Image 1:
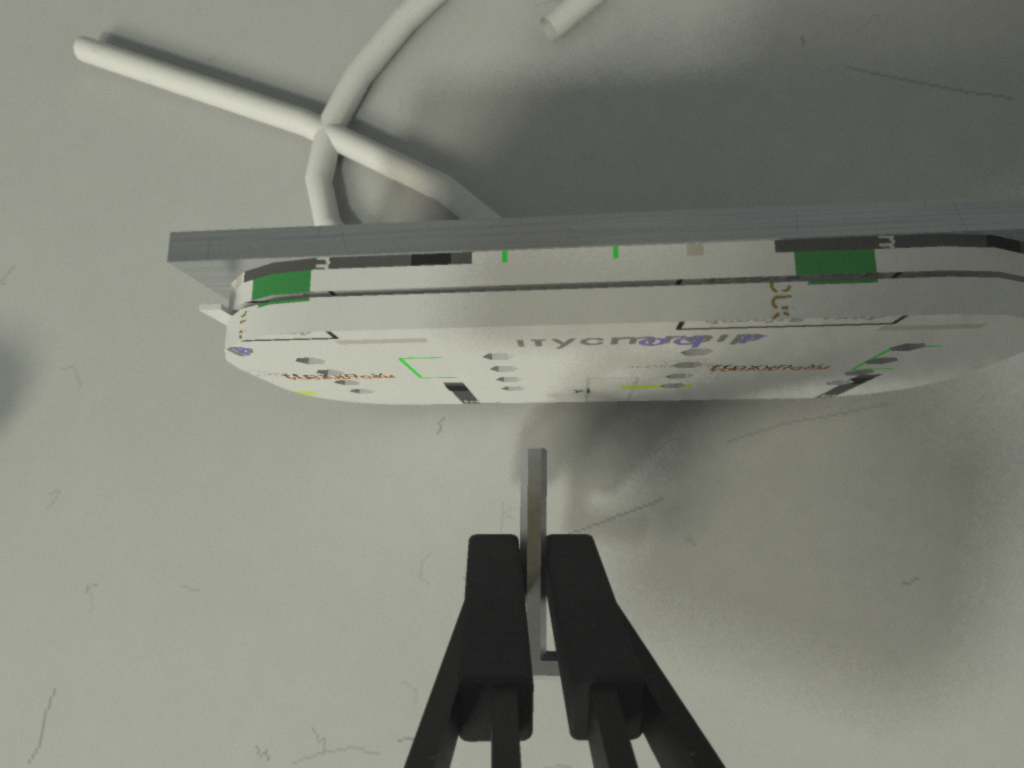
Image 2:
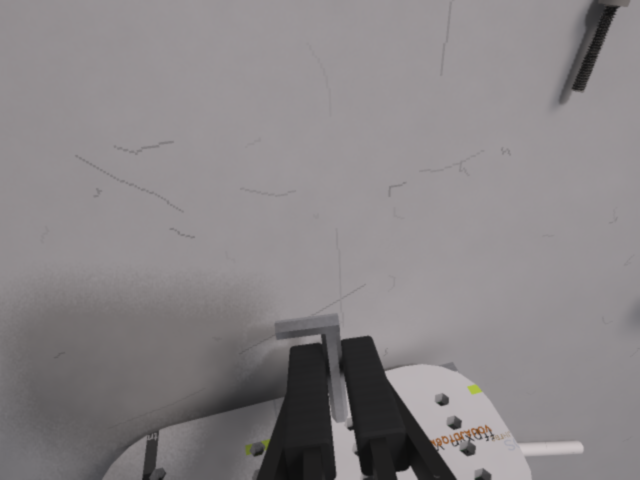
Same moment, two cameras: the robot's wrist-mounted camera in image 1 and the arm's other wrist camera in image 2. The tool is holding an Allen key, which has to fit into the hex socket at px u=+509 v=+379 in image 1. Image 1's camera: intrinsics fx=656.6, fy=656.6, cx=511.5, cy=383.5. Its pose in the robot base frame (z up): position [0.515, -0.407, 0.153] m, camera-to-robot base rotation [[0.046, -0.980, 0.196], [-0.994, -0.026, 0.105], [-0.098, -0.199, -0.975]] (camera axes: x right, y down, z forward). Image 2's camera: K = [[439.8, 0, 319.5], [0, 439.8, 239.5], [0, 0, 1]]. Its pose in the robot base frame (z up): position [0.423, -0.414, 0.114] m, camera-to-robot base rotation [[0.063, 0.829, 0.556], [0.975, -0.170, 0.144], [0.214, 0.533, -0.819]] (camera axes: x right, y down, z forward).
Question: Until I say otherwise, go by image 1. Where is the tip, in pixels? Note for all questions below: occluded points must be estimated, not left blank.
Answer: [533, 448]
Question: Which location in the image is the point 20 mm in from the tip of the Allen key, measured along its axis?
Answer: [533, 573]
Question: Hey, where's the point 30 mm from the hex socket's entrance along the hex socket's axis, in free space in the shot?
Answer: [509, 569]
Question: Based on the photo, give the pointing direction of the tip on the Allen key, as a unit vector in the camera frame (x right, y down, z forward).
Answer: [0.01, -0.98, 0.19]
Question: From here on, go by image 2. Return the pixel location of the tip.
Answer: [340, 416]
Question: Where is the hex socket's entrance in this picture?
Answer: [359, 448]
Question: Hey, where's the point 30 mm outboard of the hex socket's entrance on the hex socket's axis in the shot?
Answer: [352, 377]
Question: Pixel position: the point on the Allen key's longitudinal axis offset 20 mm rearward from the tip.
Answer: [334, 365]
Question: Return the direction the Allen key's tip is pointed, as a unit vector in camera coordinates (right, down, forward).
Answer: [0.10, 0.83, 0.55]
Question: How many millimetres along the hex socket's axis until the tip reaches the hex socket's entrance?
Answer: 11 mm
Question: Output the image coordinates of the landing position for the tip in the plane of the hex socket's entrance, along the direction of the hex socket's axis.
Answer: [343, 440]
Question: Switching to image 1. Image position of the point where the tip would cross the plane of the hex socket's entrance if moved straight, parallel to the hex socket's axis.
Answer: [533, 383]
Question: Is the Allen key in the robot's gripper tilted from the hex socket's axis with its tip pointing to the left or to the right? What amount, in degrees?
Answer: 1° right
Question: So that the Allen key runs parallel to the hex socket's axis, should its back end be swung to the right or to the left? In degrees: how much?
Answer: 1° right
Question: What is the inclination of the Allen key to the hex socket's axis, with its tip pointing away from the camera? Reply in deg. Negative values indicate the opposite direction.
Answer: -1
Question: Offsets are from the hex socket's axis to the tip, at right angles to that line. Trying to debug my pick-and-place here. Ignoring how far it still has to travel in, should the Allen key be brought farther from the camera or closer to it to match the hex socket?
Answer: Closer
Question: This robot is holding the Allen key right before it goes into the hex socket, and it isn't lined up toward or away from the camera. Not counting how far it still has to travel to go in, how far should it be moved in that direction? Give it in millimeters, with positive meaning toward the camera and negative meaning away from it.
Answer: +3 mm
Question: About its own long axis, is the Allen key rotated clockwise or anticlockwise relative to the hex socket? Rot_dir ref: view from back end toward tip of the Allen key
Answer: clockwise
